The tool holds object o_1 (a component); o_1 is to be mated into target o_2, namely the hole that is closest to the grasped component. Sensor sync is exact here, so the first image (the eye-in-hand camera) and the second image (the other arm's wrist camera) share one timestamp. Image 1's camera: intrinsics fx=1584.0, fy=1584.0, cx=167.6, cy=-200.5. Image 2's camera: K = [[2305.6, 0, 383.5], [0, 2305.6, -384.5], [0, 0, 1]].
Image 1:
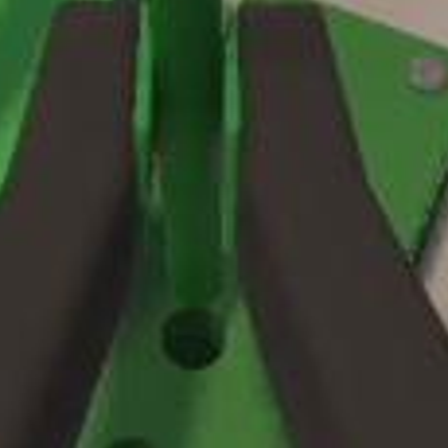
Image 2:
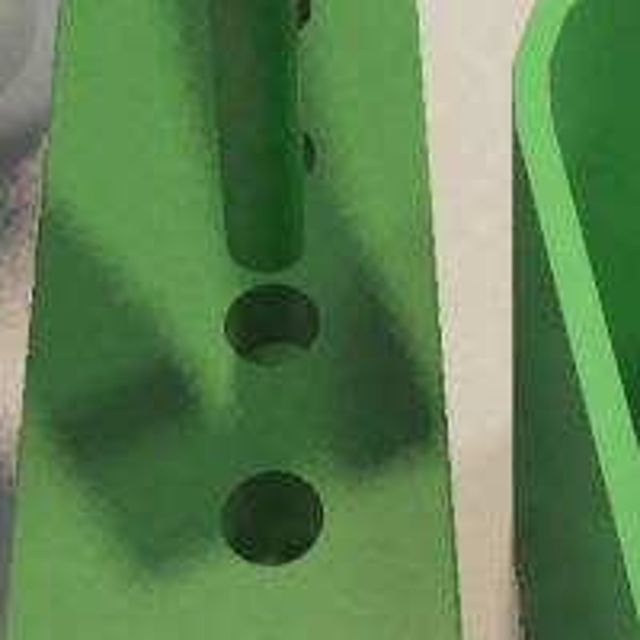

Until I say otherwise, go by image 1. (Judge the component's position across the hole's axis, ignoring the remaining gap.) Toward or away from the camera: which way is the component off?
Away from the camera
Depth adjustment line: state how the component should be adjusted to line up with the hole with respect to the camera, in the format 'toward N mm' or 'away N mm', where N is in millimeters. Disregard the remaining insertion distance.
toward 1.3 mm
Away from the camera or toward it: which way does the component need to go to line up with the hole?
toward
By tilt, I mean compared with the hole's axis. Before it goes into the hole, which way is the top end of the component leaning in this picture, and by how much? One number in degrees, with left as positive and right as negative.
1.6°
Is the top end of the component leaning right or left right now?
Left
